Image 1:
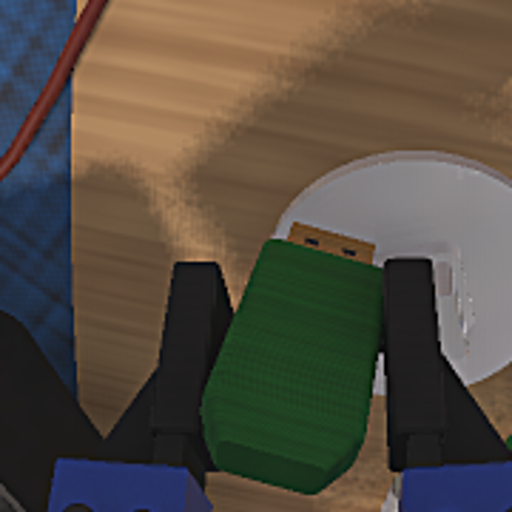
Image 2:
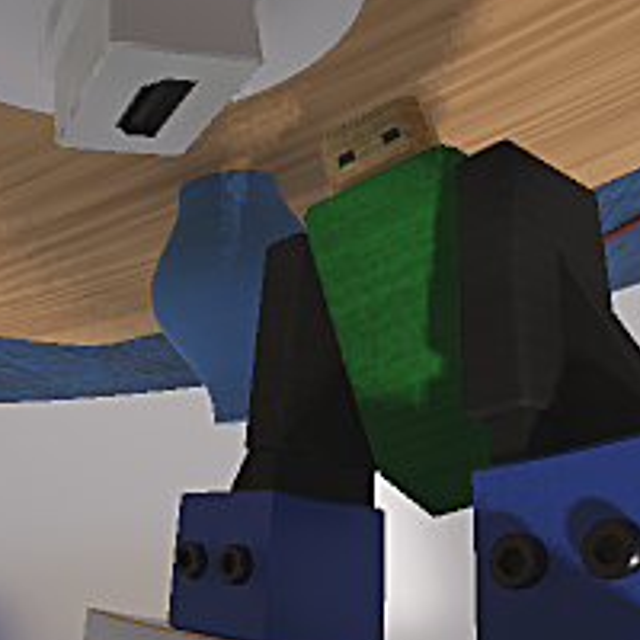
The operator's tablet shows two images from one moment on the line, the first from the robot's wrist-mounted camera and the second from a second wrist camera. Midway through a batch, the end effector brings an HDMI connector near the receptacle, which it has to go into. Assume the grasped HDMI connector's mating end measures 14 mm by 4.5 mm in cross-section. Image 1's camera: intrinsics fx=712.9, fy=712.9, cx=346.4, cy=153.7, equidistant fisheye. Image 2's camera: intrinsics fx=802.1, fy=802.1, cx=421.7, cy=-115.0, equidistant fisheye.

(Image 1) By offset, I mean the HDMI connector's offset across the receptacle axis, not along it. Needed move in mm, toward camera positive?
-23.4 mm
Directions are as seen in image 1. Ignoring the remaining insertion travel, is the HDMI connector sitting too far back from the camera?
No.
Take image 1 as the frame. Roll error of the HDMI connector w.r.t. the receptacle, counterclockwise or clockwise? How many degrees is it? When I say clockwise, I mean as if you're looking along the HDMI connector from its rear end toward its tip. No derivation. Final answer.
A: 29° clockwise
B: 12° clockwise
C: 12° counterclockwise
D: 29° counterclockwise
A
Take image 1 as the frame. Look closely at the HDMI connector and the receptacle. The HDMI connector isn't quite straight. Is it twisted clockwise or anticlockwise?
clockwise
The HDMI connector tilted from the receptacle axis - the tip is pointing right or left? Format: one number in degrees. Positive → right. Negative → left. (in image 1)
6
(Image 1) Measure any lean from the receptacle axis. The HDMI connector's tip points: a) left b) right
b
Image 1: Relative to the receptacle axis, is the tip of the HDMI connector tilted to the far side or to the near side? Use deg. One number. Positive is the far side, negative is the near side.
-2
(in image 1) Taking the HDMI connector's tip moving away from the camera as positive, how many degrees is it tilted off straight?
-2°
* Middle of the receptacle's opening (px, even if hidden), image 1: [393, 340]
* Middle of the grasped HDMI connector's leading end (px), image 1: [331, 242]
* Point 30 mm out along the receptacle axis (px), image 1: [396, 467]
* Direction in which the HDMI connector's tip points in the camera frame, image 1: [0.14, -0.47, 0.87]
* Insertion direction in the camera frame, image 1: [0.03, -0.45, 0.89]
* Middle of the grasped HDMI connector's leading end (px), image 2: [367, 121]
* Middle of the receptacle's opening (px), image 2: [151, 109]
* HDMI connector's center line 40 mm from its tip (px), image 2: [478, 442]
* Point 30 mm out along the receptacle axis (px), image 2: [187, 380]
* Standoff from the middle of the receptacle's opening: 0.20 cm
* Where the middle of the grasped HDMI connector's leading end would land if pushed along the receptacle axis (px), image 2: [364, 106]
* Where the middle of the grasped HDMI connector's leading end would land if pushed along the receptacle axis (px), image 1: [332, 235]
